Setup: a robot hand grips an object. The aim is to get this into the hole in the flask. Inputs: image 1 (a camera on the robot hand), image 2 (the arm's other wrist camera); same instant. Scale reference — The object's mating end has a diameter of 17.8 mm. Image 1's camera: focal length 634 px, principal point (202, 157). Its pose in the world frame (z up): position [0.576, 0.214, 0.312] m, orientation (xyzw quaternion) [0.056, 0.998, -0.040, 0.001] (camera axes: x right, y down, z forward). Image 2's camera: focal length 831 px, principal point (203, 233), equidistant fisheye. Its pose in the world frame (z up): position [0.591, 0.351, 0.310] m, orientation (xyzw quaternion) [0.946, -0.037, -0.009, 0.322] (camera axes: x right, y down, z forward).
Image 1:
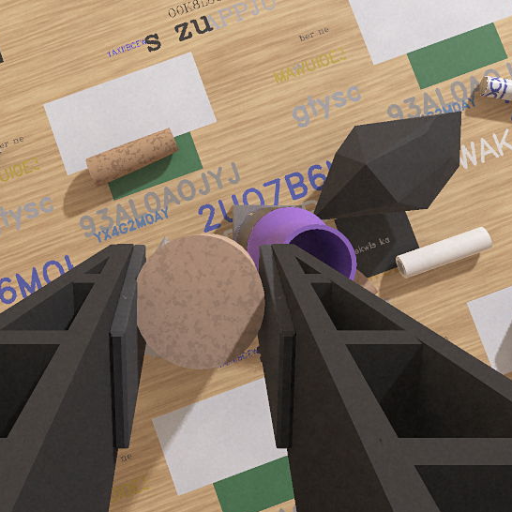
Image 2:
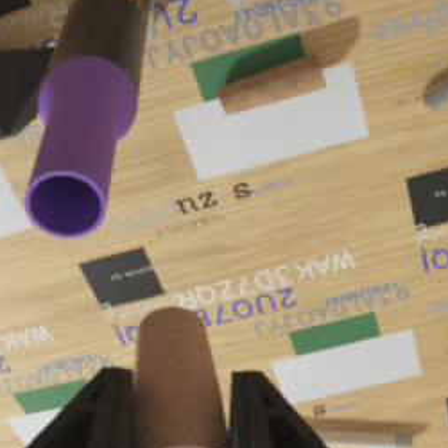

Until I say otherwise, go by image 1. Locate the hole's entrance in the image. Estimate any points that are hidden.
(317, 263)

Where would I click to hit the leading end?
(214, 274)

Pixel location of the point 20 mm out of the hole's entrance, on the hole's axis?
(331, 271)

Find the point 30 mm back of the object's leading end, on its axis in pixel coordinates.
(203, 293)

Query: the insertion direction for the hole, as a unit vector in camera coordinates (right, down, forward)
[0.01, 0.08, 1.00]

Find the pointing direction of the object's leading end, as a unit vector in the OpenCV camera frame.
[0.08, 0.08, 0.99]

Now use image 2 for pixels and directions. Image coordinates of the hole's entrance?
(65, 205)

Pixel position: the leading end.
(171, 331)

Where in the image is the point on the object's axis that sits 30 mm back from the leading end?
(180, 442)

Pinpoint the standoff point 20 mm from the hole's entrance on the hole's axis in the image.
(54, 255)

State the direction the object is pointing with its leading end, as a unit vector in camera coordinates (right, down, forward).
[-0.08, -0.61, 0.79]

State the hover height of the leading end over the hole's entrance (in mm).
43.0 mm

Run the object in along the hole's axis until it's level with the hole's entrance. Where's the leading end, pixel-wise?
(175, 213)

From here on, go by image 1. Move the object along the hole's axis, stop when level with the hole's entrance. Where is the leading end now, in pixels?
(212, 257)

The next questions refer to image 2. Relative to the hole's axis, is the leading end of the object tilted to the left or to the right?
left
